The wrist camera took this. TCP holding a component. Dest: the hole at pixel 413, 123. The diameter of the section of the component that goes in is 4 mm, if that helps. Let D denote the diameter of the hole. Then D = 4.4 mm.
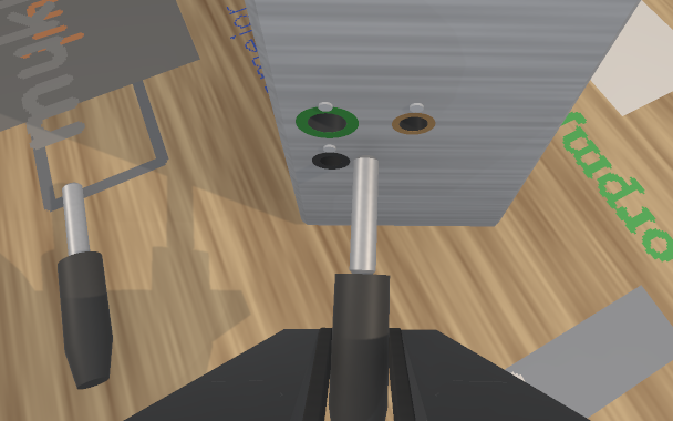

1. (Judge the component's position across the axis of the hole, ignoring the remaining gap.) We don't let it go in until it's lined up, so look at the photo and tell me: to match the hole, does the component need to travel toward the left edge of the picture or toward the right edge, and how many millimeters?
Toward the right edge, 7.5 mm

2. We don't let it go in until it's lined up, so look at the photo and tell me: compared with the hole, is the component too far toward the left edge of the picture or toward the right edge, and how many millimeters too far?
Toward the left edge, 7.5 mm

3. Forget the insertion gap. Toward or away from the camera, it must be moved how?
Toward the camera

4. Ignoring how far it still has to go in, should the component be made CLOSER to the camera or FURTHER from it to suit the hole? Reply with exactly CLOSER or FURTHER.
CLOSER

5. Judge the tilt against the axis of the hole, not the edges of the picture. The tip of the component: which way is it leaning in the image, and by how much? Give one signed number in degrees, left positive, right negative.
-2°

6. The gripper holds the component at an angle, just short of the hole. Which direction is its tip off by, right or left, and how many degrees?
Right, 2 degrees

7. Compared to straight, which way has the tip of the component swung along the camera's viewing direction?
Toward the camera
